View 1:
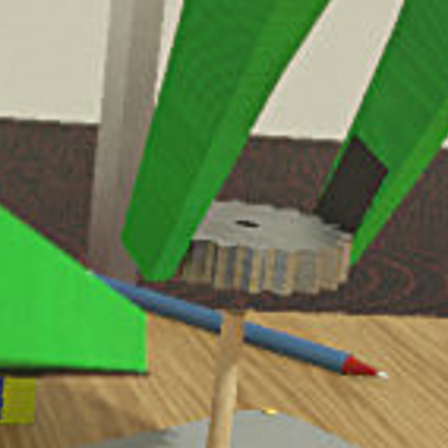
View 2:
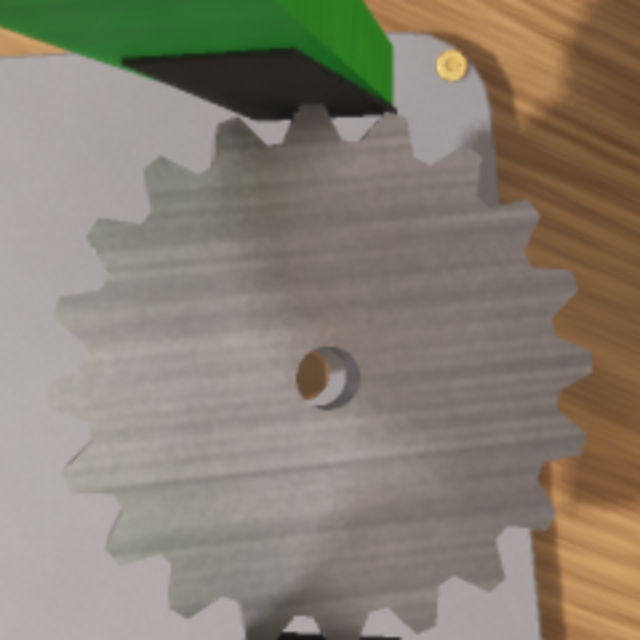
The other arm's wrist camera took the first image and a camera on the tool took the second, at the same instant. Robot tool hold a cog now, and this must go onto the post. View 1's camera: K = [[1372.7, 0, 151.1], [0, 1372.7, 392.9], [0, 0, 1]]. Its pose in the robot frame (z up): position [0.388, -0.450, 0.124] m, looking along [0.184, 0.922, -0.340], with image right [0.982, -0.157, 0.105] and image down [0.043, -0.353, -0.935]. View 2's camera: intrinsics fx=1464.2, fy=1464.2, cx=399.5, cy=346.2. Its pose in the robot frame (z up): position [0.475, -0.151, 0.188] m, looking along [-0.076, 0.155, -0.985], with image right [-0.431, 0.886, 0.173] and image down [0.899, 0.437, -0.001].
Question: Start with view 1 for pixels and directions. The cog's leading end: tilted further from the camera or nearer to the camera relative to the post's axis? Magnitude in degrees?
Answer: 0°
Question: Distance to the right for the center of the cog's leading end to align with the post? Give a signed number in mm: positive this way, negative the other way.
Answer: 0.0
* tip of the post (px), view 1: (235, 311)
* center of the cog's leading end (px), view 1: (241, 264)
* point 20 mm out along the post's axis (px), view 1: (245, 232)
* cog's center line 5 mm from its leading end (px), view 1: (244, 244)
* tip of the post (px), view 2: (303, 374)
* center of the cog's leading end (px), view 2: (316, 376)
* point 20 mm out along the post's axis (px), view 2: (326, 377)
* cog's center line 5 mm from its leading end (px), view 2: (321, 377)
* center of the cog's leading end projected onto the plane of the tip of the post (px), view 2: (303, 374)
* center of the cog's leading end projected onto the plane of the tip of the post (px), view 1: (235, 311)
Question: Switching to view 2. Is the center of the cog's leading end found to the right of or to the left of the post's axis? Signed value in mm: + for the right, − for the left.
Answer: -0.1
